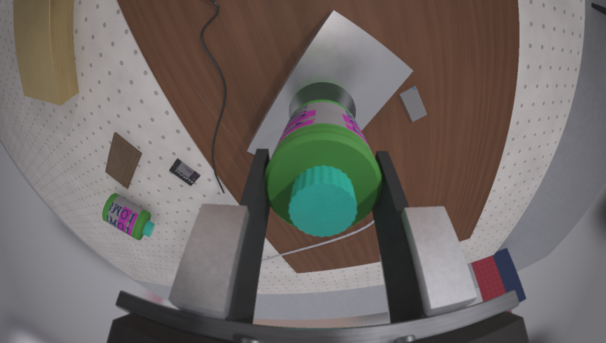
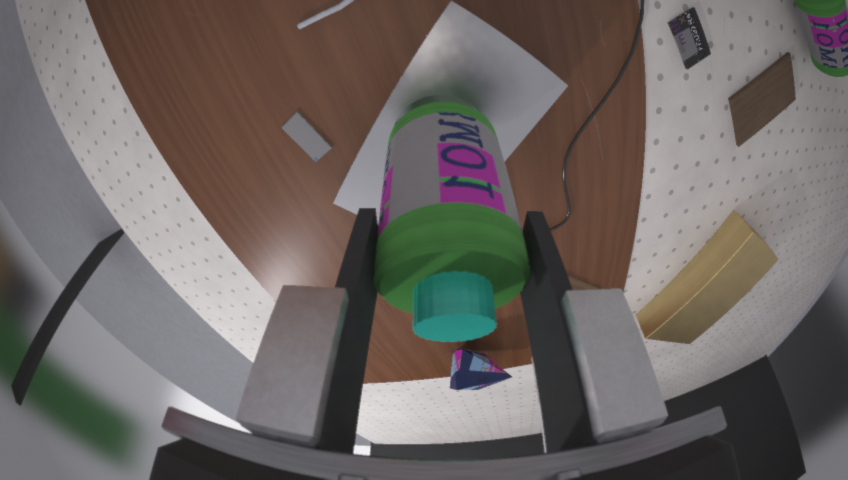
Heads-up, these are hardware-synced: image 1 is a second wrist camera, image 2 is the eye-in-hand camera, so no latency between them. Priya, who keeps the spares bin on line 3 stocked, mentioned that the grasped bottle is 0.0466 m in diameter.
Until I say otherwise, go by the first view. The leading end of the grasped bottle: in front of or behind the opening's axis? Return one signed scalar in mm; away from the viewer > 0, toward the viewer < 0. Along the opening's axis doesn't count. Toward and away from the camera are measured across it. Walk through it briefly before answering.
The first view: leading end at (322, 134), opening at (322, 113)
The second view: leading end at (442, 146), opening at (440, 141)
Let g be the gap along the axis, d the offset away from the first view's camera, and s the offset to the right in the first view
s ≈ -1.2 mm
In the first view it looks 13.1 mm out along the axis: 0.45 g + 0.89 d + 0.01 s = 13.1
In the second view it looks 2.0 mm out along the axis: 0.4 g - 0.91 d + 0.06 s = 2.0
Solving: g = 18.0 mm, d = 5.6 mm
Answer: 5.6
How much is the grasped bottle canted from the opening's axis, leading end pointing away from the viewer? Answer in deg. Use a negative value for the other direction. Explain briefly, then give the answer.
If it were straight, the grasped bottle would be seen about 32° from end-on
It's seen about 19° from end-on
Its rear end leans 32 - 19 = 13° toward the viewer, so its leading end points away from the viewer
Answer: 13
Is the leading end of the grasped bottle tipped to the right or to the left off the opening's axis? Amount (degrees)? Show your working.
Leading end at (322, 134)
50 mm back along its center line: (322, 170)
If it were straight, that would be at (325, 190)
The difference has a component of 1.5 px to the left
At about 2.15 px/mm, that's 1.5 / 2.15 = 0.7 mm
Its rear end leans asin(0.7 / 50) = 1° that way, so its leading end points to the right
Answer: 1 degree right
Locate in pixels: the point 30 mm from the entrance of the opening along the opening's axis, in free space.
(324, 136)
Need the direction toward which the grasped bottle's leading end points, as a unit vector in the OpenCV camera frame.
[0.07, -0.48, 0.88]
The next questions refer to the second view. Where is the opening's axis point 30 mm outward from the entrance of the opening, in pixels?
(441, 170)
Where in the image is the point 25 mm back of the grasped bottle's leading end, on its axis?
(446, 186)
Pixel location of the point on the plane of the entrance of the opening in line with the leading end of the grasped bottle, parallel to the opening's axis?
(442, 130)
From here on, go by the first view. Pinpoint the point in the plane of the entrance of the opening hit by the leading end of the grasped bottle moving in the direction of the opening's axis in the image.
(321, 120)
